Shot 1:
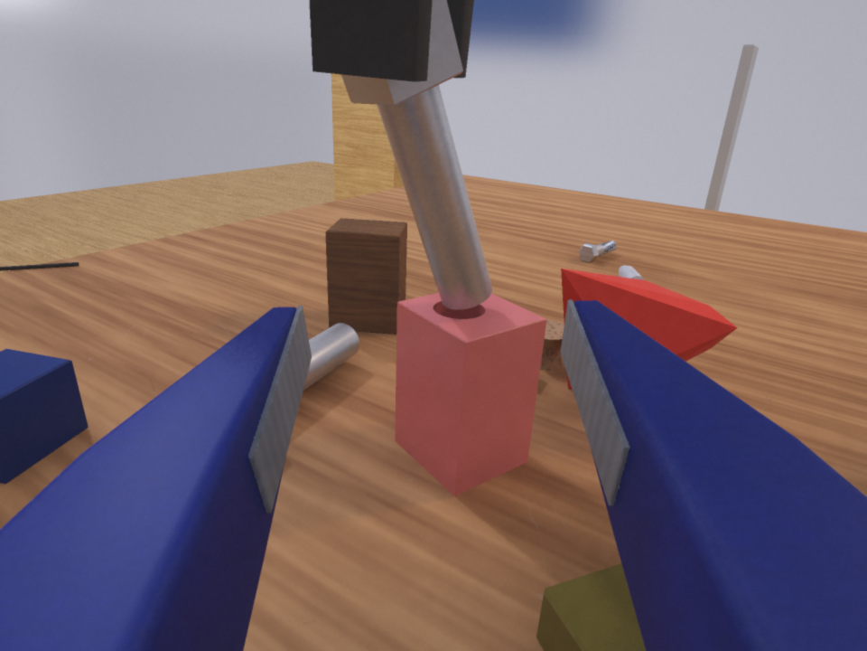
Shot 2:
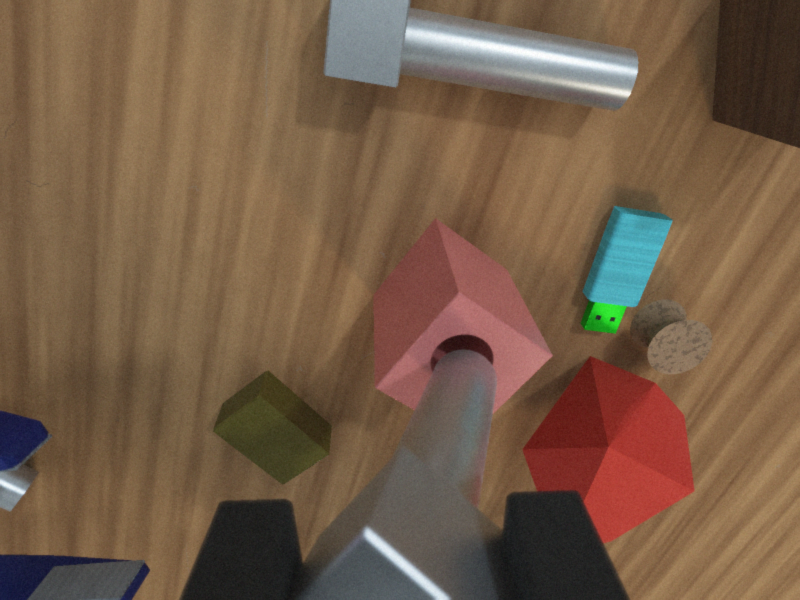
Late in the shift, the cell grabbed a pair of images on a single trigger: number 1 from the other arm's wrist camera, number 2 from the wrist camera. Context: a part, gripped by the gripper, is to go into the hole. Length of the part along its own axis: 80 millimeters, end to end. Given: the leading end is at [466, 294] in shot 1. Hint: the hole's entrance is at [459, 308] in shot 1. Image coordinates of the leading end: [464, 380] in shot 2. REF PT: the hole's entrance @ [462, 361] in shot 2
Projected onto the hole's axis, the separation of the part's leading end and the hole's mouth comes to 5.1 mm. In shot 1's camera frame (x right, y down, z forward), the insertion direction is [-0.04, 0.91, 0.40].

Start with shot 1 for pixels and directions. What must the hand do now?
Swing the part's back end 17 degrees to the right and 13 degrees further from the camera, pivoting on its leading end. Move the part 2.0 mm to the left. Then slide it straight in.
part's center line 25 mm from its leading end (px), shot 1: [445, 221]
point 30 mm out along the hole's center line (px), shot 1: [465, 212]
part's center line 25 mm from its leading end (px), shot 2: [450, 424]
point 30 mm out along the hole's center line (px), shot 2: [483, 444]
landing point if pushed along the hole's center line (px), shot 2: [461, 368]
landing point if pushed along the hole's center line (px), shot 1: [465, 309]
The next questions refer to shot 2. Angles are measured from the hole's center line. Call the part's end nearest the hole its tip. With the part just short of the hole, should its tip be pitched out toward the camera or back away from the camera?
Out toward the camera
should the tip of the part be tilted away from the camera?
no
